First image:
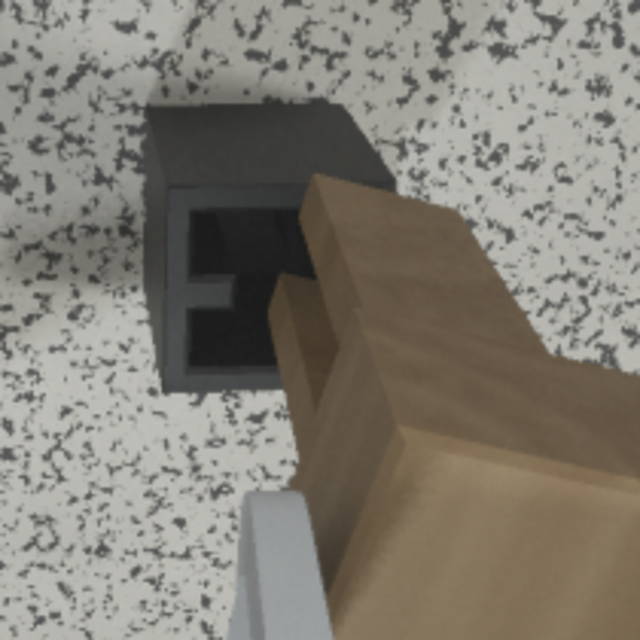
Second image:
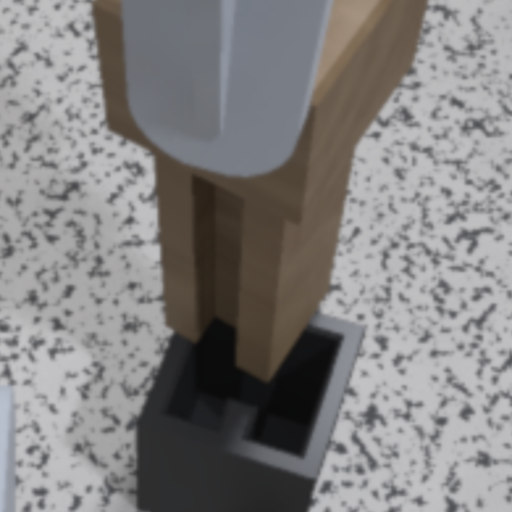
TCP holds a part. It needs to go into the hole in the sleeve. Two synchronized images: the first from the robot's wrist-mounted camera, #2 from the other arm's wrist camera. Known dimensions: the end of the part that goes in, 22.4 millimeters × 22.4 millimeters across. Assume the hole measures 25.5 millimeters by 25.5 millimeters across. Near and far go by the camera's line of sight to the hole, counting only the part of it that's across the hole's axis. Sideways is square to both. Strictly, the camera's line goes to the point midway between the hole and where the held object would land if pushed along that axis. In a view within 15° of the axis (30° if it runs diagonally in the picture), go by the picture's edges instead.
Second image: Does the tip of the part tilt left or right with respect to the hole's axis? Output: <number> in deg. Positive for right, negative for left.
+2

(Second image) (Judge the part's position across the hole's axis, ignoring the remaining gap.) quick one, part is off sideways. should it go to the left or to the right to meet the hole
to the right

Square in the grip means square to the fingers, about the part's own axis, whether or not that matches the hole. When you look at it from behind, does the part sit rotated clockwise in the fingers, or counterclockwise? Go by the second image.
clockwise

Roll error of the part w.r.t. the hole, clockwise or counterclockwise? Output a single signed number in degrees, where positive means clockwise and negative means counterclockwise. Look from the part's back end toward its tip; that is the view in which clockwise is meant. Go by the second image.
+14

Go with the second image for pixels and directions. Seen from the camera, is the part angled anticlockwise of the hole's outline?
No

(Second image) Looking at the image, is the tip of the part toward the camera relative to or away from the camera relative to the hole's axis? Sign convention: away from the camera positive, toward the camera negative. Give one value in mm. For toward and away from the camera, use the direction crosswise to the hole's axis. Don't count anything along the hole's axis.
+13.1

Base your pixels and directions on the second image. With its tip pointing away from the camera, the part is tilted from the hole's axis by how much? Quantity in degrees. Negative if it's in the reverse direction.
+4
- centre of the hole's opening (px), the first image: [275, 293]
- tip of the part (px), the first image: [360, 262]
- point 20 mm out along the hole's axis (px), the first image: [298, 352]
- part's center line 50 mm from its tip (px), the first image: [423, 419]
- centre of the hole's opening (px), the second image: [253, 373]
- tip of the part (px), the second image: [246, 308]
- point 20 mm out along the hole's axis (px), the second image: [263, 315]
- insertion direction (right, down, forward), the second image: [0.05, 0.46, 0.89]
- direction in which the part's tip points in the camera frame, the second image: [0.11, 0.41, 0.91]
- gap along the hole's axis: 1.1 mm
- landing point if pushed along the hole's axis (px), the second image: [246, 311]
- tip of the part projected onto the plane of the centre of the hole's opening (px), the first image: [359, 259]

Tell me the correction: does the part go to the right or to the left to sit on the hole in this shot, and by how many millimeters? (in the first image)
To the left, 13.4 millimeters
